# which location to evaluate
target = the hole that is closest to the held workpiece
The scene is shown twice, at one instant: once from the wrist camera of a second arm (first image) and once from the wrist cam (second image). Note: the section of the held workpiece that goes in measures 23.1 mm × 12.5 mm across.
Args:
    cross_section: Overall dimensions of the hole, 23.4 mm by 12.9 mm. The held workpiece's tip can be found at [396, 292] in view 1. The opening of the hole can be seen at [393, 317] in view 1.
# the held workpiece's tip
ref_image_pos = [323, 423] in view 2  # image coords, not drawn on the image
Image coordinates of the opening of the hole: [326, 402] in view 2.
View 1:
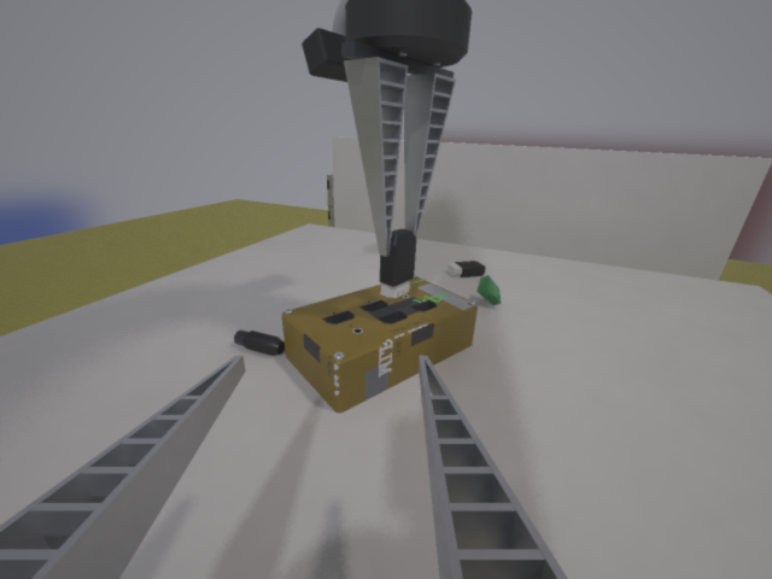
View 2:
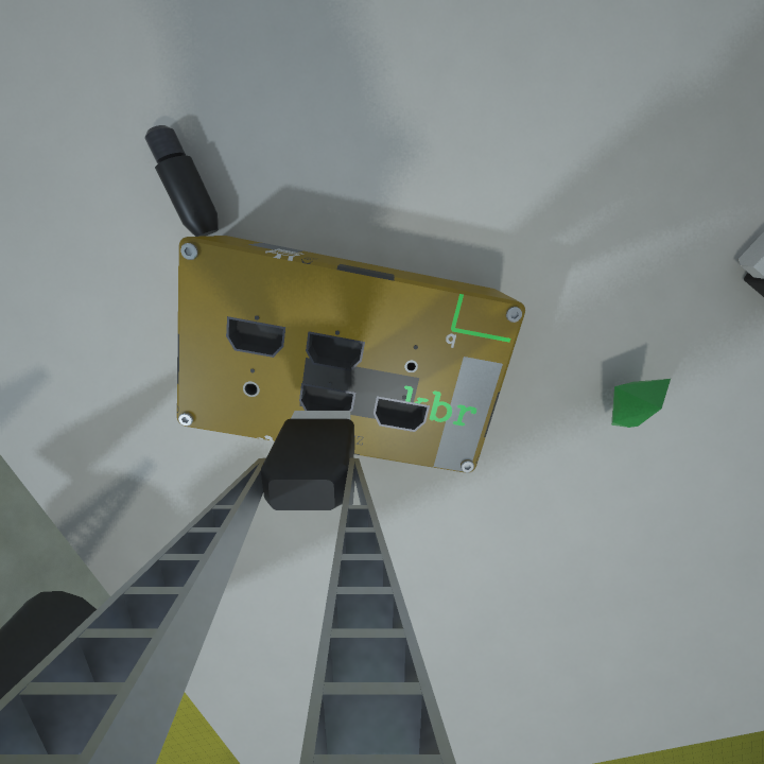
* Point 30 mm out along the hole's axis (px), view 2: [316, 432]
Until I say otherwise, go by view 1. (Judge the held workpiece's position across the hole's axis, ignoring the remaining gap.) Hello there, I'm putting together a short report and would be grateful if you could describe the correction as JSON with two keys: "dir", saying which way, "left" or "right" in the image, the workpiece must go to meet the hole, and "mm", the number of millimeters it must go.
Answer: {"dir": "left", "mm": 1.1}
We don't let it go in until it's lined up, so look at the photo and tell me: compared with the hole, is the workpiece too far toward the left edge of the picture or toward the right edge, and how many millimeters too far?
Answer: Toward the right edge, 1.1 mm
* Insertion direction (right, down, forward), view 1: [-0.04, 0.91, 0.41]
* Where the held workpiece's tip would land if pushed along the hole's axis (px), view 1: [395, 317]
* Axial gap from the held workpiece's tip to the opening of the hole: 2.19 cm
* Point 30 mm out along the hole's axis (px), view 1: [395, 283]
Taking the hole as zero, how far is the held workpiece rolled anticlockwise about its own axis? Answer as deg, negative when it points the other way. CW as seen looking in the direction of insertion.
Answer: 10.8
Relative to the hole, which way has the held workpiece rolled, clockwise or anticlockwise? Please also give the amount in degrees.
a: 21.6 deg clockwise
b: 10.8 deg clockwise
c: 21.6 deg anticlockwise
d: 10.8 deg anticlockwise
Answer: d
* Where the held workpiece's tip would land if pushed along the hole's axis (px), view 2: [329, 402]
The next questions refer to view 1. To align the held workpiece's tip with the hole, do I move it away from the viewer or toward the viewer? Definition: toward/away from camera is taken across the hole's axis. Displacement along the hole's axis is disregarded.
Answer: Toward
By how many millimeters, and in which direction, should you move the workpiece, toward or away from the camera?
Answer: 1.1 mm toward the camera
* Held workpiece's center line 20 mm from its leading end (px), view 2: [316, 448]
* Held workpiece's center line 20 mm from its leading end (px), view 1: [397, 268]
